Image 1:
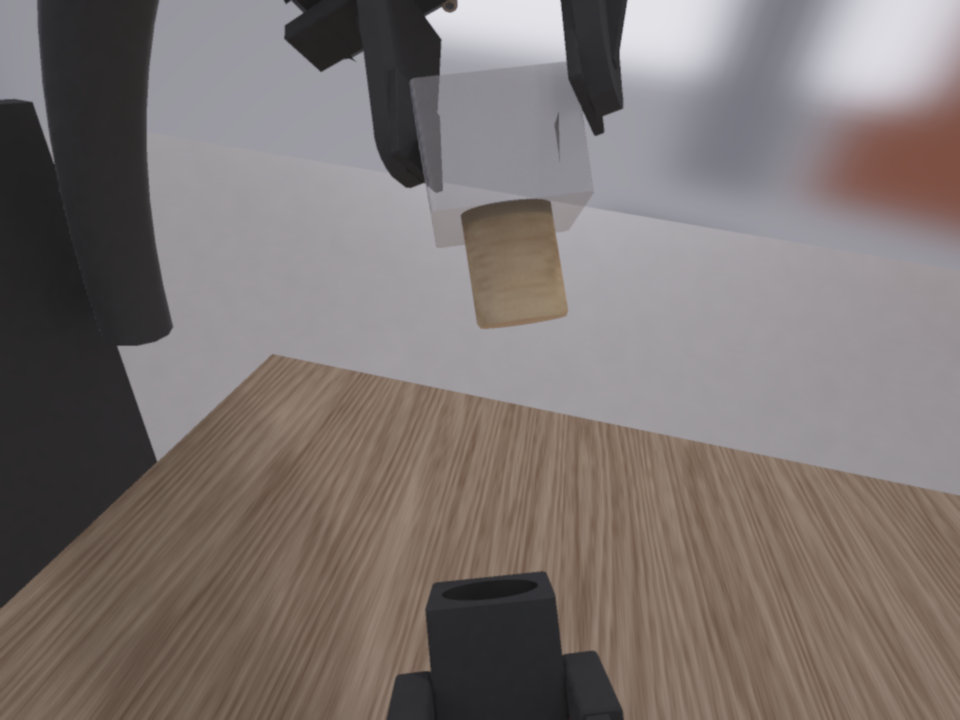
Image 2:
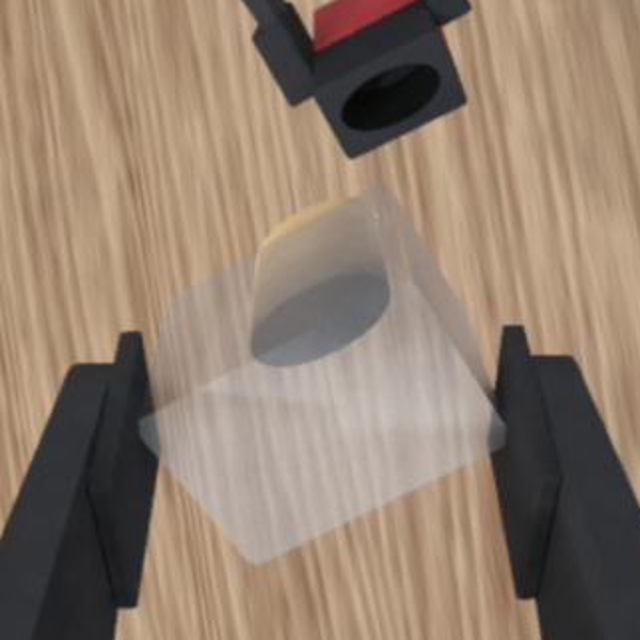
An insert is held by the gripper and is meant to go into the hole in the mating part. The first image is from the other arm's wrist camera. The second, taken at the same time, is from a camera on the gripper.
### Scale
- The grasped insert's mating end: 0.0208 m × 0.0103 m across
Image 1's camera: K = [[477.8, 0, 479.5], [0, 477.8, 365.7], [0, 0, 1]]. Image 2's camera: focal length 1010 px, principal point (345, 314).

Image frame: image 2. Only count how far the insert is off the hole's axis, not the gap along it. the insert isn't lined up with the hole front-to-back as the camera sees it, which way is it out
forward, toward the camera
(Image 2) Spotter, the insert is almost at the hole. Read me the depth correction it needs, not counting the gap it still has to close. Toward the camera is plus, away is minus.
-1.7 mm
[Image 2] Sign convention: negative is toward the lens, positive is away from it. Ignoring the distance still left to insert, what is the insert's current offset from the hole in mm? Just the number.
-1.7
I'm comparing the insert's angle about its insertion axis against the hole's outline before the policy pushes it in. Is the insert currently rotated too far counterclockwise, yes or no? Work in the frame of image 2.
Yes.
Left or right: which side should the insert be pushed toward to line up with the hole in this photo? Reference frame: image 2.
right
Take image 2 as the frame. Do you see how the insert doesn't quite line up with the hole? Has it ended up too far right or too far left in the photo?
It's ended up too far left.
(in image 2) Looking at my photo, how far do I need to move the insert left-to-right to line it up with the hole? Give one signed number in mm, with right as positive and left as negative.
+15.5 mm
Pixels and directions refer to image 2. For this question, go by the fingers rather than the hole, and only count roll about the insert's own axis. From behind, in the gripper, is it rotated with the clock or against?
against
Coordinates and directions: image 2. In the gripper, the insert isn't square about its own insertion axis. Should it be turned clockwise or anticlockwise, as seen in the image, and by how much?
clockwise, 30°
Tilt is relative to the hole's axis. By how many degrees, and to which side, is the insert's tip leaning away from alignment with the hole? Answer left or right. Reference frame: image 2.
2 degrees, left
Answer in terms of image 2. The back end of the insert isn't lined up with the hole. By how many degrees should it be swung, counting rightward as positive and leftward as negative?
-2°
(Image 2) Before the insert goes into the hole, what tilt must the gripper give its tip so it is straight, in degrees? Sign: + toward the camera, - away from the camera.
+3°
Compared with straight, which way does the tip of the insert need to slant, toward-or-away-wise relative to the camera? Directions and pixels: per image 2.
Toward the camera
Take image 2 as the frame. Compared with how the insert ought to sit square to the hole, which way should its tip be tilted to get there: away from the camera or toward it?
Toward it
